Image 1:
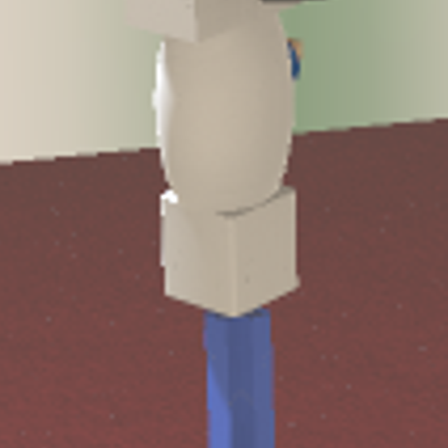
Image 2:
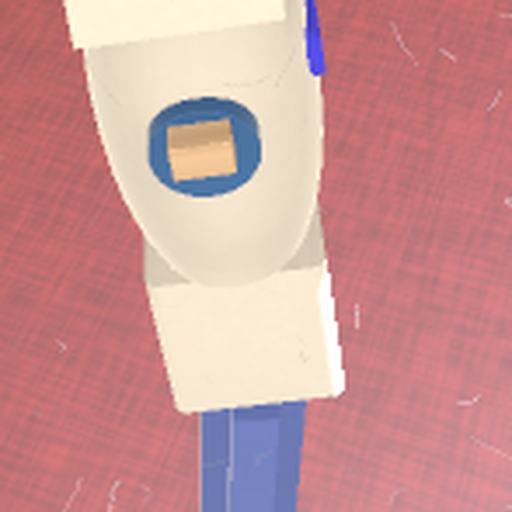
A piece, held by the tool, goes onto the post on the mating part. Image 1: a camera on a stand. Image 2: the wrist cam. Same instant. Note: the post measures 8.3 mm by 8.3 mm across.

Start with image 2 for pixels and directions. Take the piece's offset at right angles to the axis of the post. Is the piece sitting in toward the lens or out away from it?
out

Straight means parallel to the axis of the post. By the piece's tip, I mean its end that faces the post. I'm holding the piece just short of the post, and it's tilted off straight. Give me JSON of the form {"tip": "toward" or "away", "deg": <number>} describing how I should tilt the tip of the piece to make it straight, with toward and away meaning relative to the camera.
{"tip": "away", "deg": 8}

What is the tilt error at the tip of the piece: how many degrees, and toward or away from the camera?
8° toward the camera

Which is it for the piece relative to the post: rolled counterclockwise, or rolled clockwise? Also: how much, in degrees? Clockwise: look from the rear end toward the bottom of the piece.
0°

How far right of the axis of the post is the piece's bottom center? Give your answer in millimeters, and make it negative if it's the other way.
0.1

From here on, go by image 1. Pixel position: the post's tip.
(237, 312)

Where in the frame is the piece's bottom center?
(231, 291)

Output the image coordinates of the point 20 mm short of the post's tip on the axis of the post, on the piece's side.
(232, 161)

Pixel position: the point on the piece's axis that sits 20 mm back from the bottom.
(226, 148)

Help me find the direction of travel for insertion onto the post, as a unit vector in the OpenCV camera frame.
[0.03, 0.99, 0.13]

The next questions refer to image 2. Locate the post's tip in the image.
(252, 373)

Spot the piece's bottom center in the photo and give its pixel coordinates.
(255, 343)

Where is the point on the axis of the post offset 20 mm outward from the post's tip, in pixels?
(259, 216)

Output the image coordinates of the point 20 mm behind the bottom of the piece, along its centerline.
(218, 152)

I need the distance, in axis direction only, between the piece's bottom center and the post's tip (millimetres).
2.9 mm

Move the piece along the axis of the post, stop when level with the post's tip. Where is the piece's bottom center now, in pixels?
(254, 364)

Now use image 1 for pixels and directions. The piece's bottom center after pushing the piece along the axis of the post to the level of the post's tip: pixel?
(231, 313)

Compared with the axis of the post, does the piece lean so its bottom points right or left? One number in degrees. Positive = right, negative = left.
0
